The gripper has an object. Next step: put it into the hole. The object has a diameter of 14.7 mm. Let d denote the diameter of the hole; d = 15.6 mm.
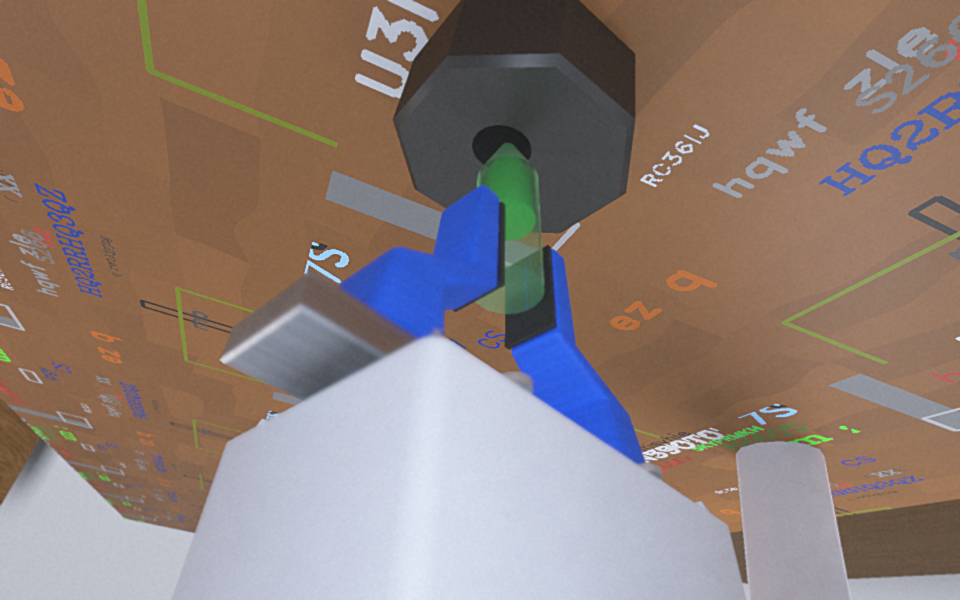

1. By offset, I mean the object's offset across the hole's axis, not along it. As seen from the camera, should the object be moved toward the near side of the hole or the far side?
far

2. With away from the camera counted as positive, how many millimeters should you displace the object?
1.7 mm

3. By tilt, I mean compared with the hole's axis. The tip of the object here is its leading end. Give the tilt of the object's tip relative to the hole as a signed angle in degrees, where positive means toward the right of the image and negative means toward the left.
-5.7°

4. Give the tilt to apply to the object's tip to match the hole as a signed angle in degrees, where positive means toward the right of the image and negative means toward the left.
+5.7°

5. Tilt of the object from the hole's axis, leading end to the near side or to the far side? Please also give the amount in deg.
far side, 8.5 deg
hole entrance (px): (501, 149)
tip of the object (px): (507, 149)
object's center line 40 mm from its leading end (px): (507, 262)
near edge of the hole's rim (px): (505, 125)
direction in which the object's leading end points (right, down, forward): [0.03, -0.76, 0.65]
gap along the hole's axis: 1.4 mm
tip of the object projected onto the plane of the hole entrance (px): (508, 145)
